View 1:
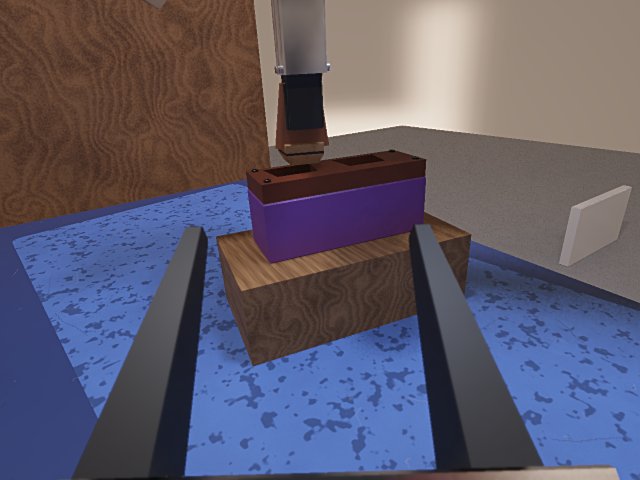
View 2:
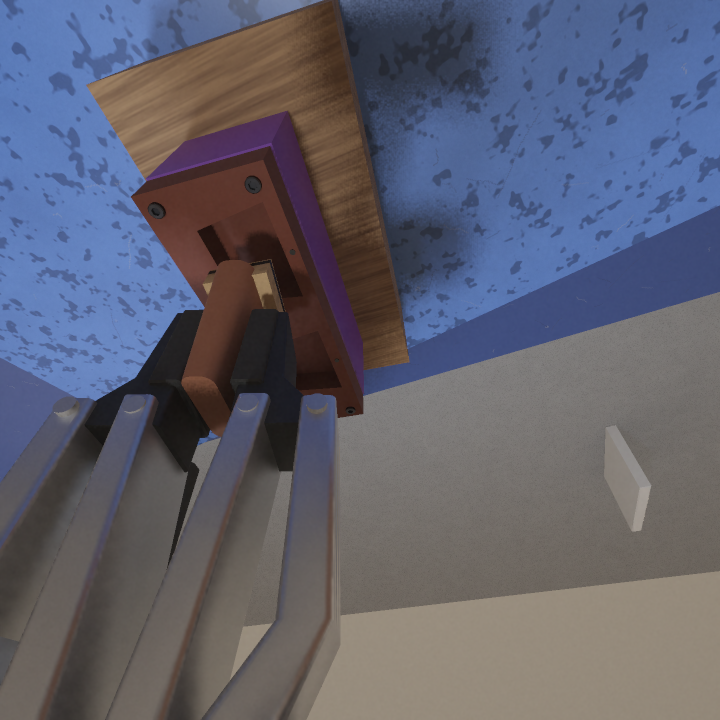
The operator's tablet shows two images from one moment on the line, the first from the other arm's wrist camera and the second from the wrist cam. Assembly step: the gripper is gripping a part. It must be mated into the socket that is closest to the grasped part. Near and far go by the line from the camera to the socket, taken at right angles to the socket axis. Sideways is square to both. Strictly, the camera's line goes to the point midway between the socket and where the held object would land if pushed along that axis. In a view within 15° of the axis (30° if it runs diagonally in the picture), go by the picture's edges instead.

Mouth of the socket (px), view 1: [292, 170]
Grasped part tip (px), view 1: [303, 161]
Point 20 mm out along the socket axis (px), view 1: [289, 141]
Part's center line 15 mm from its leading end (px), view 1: [302, 140]
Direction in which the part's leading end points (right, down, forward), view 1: [0.03, 0.90, 0.44]
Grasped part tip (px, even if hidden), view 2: [257, 290]
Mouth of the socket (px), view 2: [251, 261]
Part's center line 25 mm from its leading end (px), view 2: [239, 338]
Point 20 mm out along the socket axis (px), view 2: [239, 295]
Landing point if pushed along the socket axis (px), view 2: [259, 281]
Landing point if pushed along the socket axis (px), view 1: [303, 168]

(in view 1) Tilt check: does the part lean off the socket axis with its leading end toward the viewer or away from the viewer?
Away

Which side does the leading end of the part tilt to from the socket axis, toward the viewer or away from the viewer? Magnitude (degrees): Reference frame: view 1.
2° away

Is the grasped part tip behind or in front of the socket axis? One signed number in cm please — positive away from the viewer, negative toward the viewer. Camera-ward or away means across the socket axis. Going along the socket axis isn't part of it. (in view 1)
0.20

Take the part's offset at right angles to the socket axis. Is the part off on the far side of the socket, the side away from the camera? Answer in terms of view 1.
Yes

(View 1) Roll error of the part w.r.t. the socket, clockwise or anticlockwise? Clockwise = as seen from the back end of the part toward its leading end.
Clockwise

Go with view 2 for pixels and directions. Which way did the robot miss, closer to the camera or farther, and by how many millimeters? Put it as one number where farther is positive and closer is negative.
+6.9 mm

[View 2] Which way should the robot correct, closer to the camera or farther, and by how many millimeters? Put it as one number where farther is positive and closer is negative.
-6.9 mm
